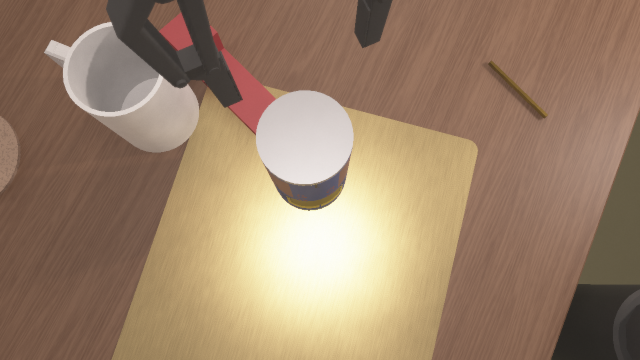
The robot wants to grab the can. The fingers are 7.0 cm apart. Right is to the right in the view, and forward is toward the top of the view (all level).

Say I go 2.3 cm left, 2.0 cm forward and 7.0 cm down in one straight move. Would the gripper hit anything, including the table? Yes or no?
No
